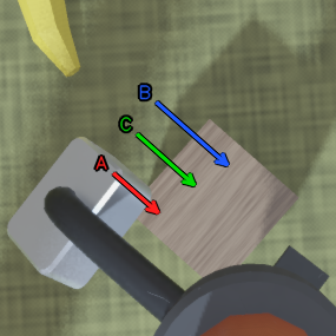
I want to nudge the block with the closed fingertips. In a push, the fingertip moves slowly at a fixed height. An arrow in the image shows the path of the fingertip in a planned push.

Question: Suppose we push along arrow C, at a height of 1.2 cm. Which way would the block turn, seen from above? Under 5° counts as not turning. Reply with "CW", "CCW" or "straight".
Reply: straight
